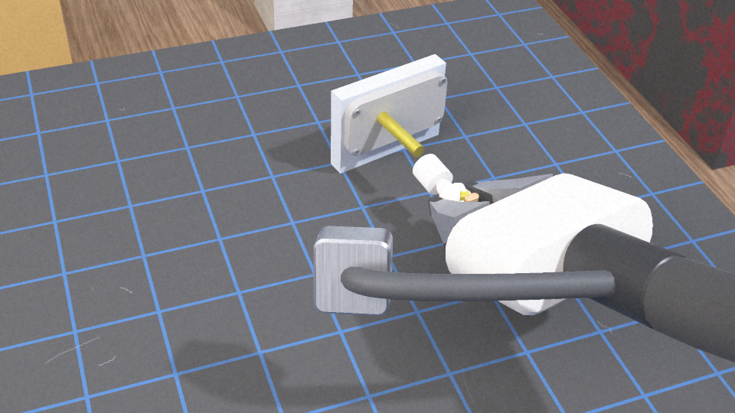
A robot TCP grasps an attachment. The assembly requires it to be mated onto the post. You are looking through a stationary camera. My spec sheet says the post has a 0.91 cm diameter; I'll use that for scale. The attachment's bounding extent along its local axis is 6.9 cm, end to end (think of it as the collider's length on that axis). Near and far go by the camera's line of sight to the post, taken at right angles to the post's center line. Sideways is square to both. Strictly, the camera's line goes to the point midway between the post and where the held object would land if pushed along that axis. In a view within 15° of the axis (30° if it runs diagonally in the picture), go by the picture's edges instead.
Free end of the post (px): [419, 151]
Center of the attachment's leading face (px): [424, 165]
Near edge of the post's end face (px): [416, 149]
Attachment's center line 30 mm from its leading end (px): [448, 192]
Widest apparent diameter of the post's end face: 13 px
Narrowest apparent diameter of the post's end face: 8 px
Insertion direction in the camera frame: [-0.55, -0.58, 0.60]
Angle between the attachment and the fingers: 24°
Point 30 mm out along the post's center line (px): [444, 176]
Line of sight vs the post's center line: 53°
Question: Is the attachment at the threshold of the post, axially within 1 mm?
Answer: No
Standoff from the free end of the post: 9.3 mm
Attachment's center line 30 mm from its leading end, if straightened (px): [450, 190]
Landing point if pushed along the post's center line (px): [416, 158]
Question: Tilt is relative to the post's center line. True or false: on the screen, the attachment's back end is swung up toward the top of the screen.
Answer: False
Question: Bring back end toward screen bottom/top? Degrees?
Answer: Toward screen top, 4°
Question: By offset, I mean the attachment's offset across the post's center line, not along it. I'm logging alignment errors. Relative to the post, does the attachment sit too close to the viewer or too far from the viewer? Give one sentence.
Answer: It sits too far from the viewer.
